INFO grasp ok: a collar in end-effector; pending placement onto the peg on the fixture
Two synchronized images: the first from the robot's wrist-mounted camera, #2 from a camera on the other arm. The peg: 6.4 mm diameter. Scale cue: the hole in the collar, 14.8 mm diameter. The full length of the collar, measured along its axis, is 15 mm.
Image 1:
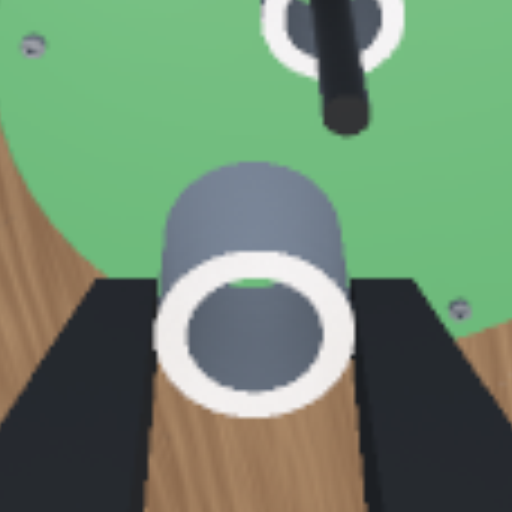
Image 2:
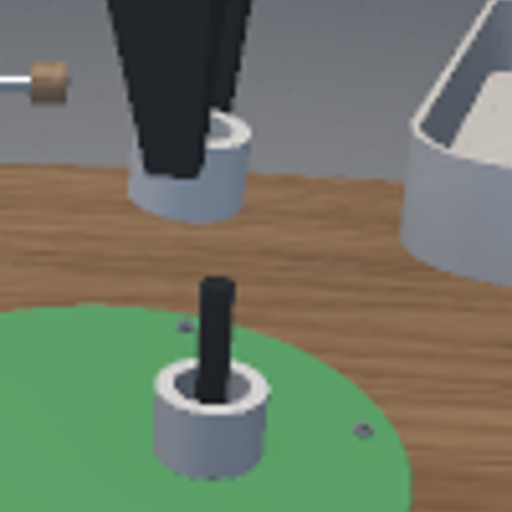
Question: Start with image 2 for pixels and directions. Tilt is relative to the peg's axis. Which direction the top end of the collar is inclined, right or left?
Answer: It is inclined to the right.

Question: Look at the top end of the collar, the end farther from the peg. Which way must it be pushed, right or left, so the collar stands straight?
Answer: Left

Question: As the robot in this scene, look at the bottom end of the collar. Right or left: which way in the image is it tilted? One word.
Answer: left

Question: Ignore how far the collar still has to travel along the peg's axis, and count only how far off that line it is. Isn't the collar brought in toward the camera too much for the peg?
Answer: No

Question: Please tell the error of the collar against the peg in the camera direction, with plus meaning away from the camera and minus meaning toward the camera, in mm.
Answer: +13.7 mm

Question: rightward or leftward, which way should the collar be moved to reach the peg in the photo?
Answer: rightward
